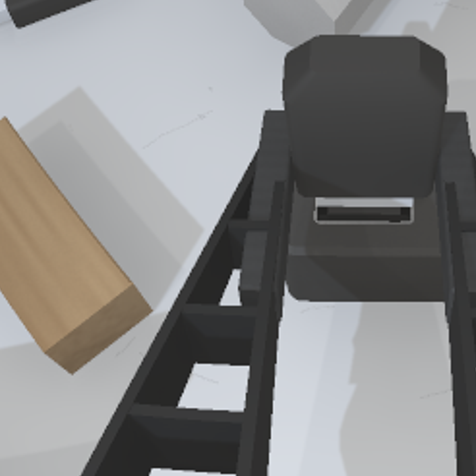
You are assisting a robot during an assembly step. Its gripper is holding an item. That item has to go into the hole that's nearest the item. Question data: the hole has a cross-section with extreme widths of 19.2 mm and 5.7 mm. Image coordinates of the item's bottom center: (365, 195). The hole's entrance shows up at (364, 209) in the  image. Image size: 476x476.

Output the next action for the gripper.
It's lined up and straight, so push it straight in.
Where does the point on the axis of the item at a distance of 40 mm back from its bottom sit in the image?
(365, 83)
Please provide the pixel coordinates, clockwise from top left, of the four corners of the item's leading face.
(318, 183), (412, 183), (412, 207), (317, 206)
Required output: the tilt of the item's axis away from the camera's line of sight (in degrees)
25.6 deg
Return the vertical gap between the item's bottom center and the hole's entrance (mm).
6.4 mm
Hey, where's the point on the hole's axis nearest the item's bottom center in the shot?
(364, 195)
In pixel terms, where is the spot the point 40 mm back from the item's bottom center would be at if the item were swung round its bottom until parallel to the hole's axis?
(365, 84)
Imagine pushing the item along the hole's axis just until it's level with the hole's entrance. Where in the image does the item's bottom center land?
(364, 208)
